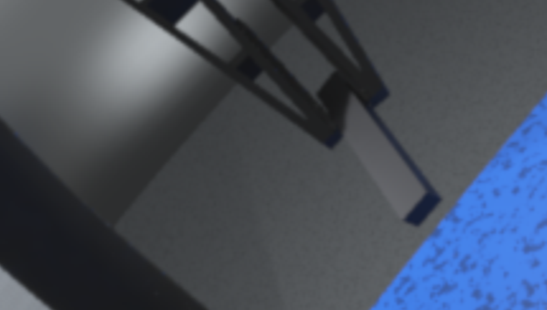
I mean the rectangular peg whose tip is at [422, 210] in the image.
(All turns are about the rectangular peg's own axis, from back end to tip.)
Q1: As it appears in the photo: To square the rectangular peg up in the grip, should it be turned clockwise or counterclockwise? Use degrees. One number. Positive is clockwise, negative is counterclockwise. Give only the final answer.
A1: 13

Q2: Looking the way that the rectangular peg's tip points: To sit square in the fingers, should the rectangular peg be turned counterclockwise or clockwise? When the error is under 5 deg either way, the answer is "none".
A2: counterclockwise
